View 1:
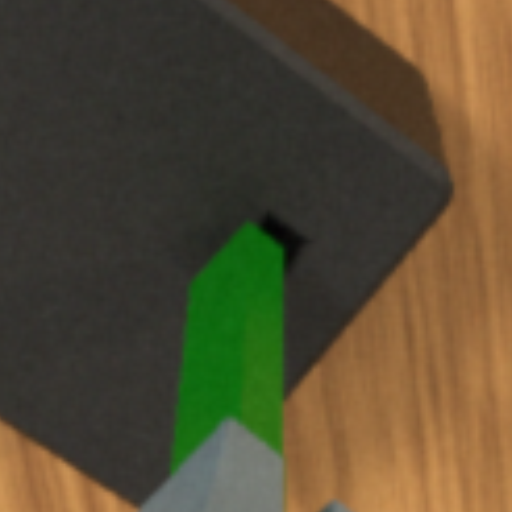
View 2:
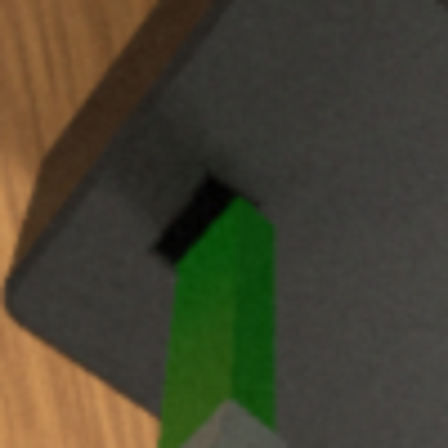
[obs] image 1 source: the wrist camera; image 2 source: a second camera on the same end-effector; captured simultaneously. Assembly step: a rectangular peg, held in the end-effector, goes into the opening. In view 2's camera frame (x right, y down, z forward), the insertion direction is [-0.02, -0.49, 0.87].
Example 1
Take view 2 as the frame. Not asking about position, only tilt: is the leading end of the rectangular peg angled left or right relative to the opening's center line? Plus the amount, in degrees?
0 deg
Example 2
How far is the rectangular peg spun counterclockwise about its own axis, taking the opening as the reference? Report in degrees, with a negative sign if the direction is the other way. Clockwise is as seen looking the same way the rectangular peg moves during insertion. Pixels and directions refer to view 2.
-4
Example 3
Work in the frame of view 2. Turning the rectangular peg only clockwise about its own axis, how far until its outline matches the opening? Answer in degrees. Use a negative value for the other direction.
-4
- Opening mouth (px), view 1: (260, 265)
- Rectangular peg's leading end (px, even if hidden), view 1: (236, 264)
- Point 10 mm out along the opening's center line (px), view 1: (259, 298)
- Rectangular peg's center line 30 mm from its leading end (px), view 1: (230, 376)
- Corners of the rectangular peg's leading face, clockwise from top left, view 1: (249, 225), (275, 247), (223, 303), (197, 281)
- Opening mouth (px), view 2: (201, 229)
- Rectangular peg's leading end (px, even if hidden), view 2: (226, 243)
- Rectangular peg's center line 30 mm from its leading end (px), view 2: (219, 365)
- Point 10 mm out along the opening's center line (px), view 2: (198, 265)
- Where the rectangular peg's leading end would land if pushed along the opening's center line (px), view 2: (227, 236)
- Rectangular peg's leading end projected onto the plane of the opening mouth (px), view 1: (236, 258)
